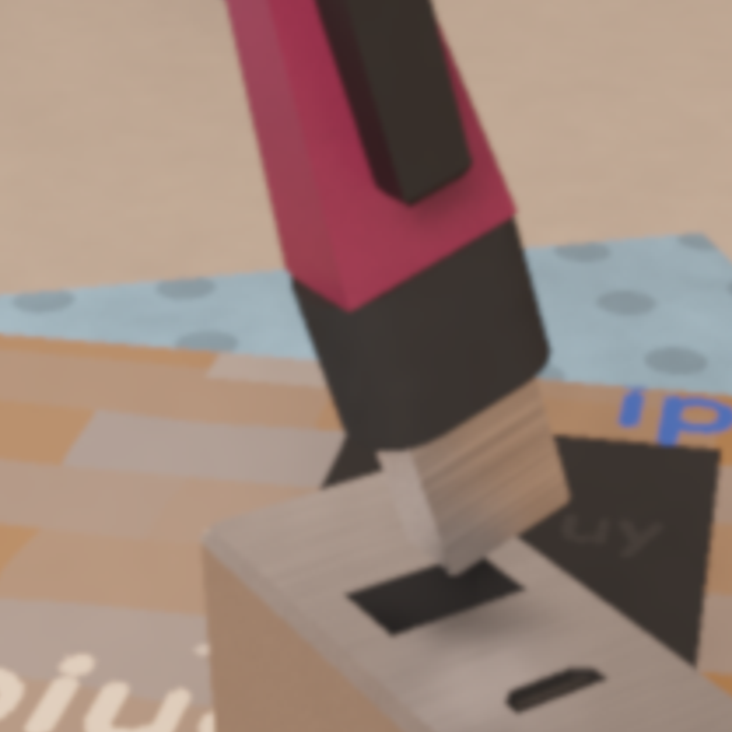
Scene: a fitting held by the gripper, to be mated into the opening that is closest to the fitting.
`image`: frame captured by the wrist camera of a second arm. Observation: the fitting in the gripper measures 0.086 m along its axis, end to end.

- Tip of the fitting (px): [490, 523]
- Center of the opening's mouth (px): [435, 592]
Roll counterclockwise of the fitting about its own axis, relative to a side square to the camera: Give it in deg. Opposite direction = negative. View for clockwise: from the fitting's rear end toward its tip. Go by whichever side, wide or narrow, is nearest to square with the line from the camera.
25
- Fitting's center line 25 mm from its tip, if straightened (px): [493, 358]
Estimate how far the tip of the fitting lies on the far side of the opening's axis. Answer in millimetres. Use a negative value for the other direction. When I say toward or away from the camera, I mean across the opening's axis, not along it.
5
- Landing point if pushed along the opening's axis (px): [489, 572]
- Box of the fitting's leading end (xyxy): [414, 473, 566, 575]
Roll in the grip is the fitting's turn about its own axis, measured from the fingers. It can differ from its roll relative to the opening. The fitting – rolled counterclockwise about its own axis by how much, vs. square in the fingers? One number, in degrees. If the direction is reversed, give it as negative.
0
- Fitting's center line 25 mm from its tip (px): [444, 377]
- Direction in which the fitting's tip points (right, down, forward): [0.24, 0.75, 0.62]
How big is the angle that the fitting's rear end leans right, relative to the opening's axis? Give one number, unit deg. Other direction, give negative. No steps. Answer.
-15
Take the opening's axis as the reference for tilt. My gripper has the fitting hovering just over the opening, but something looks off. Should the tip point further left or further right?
Further left.
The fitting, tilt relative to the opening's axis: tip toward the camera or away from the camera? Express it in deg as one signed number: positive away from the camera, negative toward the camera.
9
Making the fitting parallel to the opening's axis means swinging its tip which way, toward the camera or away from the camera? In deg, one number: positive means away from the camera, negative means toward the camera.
-9
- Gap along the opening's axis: 8 mm
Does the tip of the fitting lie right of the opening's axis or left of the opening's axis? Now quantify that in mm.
Right, 7 mm
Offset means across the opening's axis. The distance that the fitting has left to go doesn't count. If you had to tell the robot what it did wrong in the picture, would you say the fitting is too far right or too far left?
I'd say it's too far right.
